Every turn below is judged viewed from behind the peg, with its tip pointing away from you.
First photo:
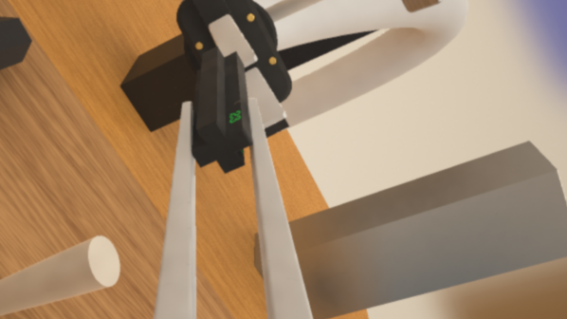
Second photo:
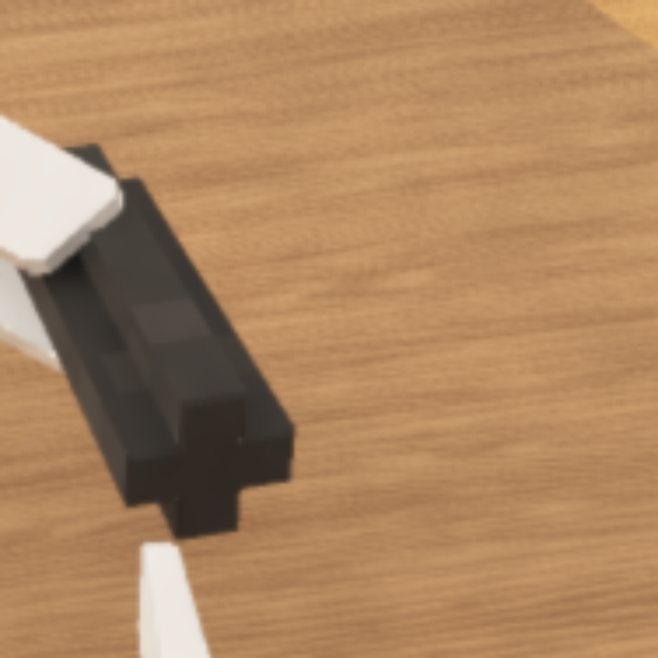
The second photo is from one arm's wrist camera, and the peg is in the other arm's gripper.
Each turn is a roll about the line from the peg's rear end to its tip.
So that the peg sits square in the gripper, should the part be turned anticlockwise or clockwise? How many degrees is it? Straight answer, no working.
Clockwise, 25°
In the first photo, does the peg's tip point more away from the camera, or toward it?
Away
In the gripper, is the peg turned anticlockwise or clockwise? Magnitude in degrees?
Anticlockwise, 25°
